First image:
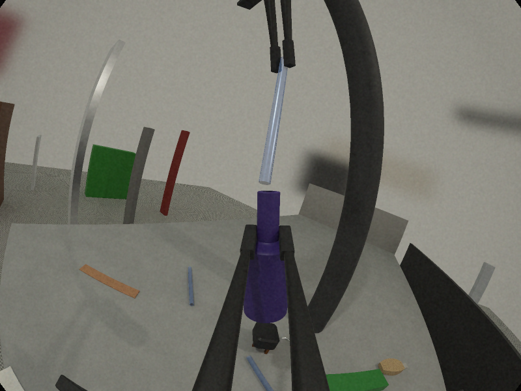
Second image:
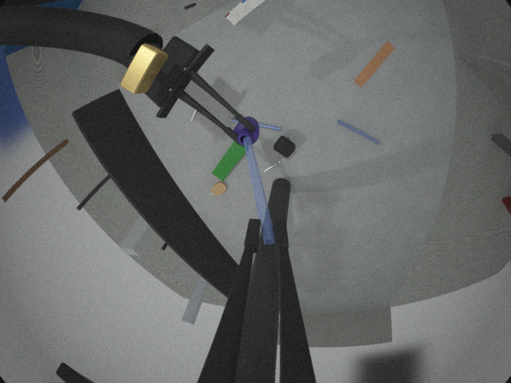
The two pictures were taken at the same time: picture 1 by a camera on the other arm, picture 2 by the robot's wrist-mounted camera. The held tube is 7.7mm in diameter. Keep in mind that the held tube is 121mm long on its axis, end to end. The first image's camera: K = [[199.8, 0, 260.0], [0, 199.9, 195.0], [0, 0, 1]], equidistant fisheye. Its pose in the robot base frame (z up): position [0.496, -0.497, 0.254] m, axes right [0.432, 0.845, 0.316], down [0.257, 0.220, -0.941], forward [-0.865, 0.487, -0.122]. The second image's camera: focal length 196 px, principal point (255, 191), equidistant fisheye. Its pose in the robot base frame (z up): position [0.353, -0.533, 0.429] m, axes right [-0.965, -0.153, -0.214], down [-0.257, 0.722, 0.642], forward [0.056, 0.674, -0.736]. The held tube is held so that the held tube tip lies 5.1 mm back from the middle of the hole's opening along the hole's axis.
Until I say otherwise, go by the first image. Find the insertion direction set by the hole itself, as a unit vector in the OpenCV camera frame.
[-0.02, 0.99, 0.11]
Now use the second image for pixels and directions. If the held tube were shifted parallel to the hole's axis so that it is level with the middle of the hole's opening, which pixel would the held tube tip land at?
(247, 138)
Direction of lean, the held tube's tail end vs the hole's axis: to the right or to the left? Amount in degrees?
Right, 10°
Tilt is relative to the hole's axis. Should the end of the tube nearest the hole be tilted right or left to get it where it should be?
right
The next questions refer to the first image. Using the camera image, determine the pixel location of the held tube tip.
(264, 183)
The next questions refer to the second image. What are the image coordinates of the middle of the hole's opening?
(244, 139)
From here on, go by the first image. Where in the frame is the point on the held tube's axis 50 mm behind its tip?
(275, 117)
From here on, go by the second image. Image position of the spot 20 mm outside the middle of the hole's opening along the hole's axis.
(242, 143)
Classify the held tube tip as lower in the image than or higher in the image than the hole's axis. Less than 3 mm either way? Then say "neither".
neither
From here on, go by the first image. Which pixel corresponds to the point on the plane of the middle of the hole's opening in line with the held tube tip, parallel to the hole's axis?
(264, 191)
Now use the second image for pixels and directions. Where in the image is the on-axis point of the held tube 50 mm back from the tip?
(253, 169)
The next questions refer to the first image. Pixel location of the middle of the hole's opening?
(268, 191)
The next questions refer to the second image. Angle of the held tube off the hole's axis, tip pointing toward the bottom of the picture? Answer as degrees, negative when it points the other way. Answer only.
-18
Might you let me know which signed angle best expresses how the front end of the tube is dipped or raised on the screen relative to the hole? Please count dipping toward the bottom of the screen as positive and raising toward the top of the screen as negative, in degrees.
-18°
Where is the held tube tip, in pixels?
(247, 139)
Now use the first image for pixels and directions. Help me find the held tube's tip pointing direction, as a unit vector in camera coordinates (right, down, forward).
[-0.16, 0.96, -0.22]
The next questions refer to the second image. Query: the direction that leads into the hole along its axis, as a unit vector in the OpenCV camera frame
[0.02, -0.46, 0.89]
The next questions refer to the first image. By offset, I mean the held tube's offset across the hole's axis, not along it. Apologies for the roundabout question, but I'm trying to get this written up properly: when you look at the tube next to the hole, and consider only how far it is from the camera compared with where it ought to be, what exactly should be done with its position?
Move it closer to the camera
